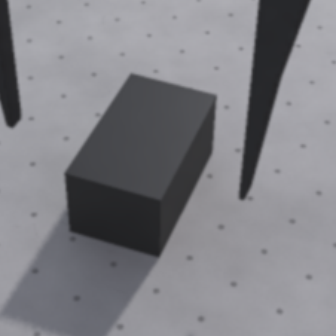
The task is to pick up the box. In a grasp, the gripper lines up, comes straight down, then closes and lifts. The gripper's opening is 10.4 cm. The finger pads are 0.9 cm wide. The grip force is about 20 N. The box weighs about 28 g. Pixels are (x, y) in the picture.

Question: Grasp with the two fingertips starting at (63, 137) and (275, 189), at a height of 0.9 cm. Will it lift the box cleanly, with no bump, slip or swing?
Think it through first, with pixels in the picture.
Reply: Way in: clear.
The fingers overlap it by 2.8 cm from their tips.
Width at the pads: 4.3 cm
Once gripped, the pads press on it head-on.
Weight: about 28 g
Center of mass: (144, 161), 1.2 cm horizontally from the middle of where it's gripped
The pads can hold that.
Answer: Yes
